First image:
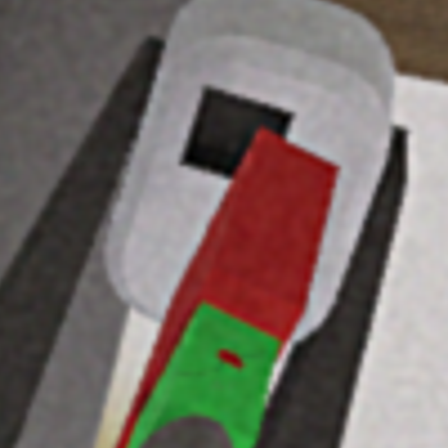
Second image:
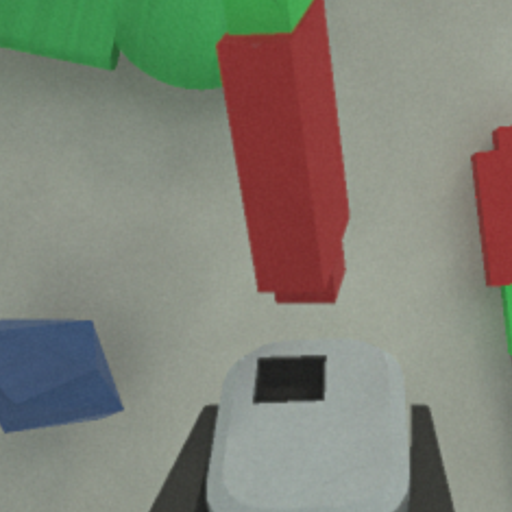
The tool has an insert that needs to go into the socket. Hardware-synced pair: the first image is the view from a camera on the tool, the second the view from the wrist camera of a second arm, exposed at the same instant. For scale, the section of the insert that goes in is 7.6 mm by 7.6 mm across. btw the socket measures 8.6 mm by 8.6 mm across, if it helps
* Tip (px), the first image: (262, 208)
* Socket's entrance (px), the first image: (236, 138)
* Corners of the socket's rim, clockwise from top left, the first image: (206, 88), (291, 114), (265, 187), (182, 162)
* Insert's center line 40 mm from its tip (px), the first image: (198, 412)
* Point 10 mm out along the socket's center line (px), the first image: (227, 186)
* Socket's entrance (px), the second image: (290, 378)
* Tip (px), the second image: (311, 288)
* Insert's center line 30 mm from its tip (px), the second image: (279, 62)
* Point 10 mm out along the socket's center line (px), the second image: (285, 318)
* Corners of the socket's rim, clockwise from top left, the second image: (260, 358), (324, 356), (322, 399), (254, 402)
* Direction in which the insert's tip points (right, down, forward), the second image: [0.07, 0.89, 0.44]
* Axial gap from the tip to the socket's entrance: 13.9 mm
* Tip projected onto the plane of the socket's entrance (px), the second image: (317, 373)
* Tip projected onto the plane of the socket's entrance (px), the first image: (273, 141)
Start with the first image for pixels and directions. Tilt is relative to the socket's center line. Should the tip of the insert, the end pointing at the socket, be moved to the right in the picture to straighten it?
No
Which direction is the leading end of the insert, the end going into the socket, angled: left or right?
right
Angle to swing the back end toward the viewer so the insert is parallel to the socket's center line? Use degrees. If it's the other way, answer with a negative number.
-5
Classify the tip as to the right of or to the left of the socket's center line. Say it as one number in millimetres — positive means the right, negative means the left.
+3.6
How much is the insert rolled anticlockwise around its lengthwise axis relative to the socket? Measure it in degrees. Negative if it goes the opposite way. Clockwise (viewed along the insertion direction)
-9
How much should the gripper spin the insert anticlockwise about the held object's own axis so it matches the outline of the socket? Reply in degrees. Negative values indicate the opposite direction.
+9
